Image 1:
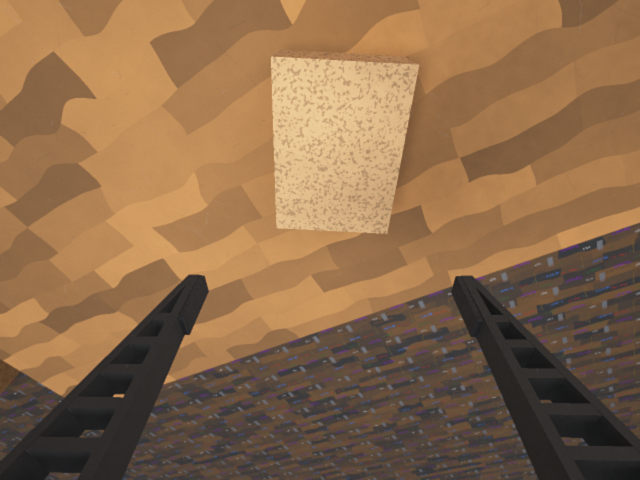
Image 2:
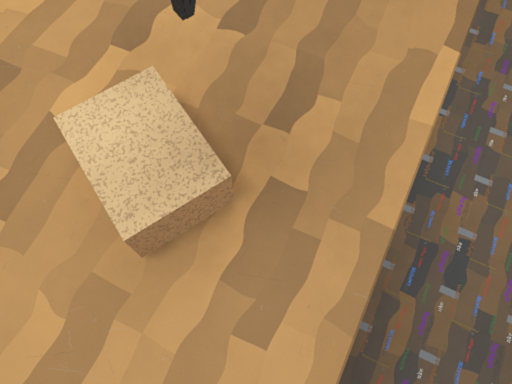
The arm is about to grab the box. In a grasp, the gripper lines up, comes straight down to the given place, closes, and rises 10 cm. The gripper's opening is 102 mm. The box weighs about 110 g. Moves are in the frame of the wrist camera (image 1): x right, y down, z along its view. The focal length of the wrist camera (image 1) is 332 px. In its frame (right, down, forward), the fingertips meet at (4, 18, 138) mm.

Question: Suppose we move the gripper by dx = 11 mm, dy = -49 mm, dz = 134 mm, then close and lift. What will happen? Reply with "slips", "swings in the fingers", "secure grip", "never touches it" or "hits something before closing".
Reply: secure grip
